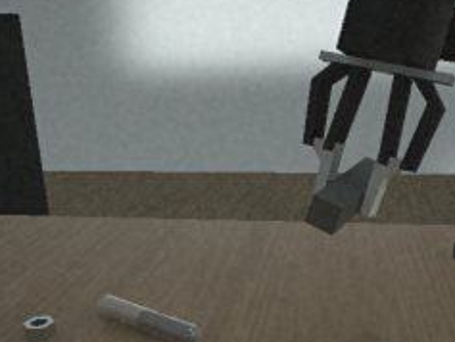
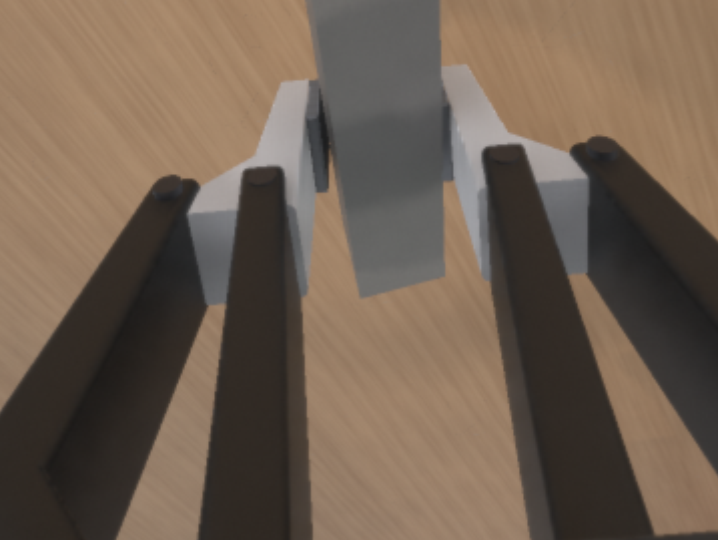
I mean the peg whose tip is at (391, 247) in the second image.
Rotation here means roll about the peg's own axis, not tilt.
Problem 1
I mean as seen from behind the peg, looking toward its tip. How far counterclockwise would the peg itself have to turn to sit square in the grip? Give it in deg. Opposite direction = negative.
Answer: -10

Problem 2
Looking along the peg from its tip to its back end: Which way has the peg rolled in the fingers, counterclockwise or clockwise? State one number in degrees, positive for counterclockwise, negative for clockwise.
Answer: -10

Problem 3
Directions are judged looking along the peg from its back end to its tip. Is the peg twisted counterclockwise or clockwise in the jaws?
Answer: Counterclockwise
